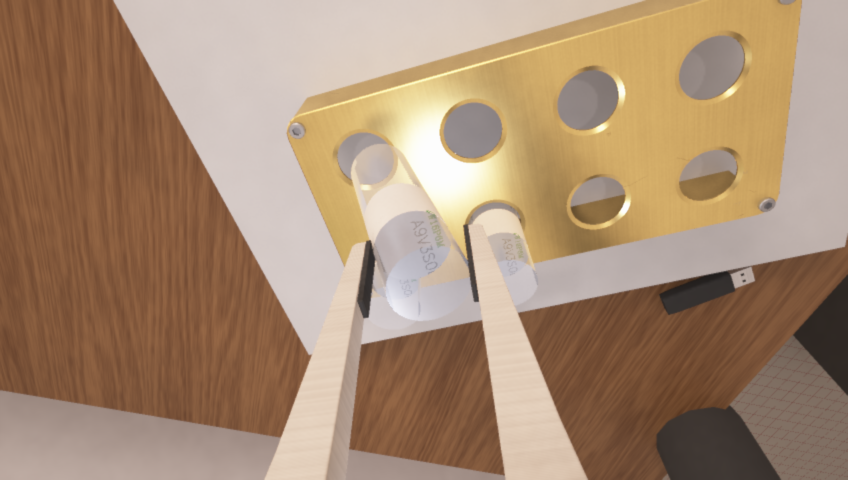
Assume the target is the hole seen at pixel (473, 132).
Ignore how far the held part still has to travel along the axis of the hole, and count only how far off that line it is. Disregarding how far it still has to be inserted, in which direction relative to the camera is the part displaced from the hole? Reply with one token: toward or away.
away

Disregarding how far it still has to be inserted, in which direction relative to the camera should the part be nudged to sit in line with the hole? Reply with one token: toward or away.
toward

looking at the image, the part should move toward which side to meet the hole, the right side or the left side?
the right side

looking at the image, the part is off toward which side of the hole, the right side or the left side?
the left side

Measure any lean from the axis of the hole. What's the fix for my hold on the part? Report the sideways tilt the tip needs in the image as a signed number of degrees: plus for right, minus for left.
14°

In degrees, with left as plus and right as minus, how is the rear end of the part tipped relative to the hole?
-14°

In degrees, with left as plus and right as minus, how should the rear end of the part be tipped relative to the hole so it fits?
+14°

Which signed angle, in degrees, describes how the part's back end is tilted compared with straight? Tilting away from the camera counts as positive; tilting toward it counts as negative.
-2°

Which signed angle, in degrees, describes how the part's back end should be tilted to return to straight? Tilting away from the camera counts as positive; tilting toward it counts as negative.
+2°
